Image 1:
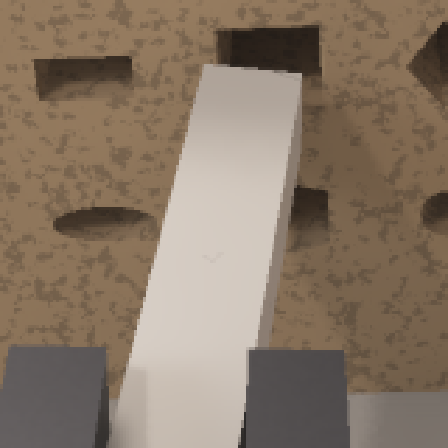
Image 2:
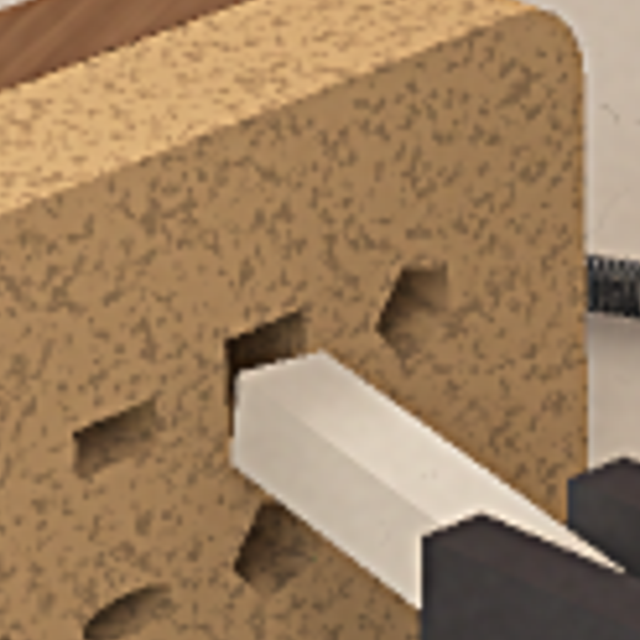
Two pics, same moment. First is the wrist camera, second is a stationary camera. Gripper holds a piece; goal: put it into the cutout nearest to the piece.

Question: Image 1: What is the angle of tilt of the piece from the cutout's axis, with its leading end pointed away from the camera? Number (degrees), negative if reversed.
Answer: -6
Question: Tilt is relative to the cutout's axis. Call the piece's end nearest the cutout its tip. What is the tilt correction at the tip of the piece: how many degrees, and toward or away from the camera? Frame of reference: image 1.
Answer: 6° away from the camera
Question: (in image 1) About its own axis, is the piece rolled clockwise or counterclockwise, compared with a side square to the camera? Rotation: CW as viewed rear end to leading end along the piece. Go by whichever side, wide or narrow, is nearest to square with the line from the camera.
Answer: Counterclockwise
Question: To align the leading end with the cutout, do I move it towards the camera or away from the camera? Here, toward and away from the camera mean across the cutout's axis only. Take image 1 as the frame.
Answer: Towards
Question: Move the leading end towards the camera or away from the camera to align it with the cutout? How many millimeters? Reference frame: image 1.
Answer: Towards, 2 mm
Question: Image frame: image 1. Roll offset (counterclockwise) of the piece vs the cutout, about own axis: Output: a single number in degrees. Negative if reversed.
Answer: -5
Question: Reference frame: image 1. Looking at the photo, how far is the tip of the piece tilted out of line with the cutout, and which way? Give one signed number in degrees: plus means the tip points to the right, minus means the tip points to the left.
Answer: 6°
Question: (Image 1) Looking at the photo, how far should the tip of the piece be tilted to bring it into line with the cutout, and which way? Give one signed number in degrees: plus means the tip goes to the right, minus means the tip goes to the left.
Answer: -6°
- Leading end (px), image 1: [253, 104]
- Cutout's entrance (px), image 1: [271, 72]
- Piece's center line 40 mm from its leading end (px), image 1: [191, 406]
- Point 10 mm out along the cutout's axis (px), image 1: [268, 127]
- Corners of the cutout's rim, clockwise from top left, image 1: [217, 32], [318, 28], [323, 110], [225, 114]
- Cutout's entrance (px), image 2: [269, 373]
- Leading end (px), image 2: [275, 405]
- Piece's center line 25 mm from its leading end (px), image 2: [413, 510]
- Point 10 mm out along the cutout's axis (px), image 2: [331, 402]
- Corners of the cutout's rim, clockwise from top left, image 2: [227, 342], [307, 308], [311, 402], [232, 437]
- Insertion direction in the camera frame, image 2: [-0.64, -0.36, 0.68]
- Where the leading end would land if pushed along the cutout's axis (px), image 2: [256, 396]
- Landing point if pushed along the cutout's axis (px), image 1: [254, 87]
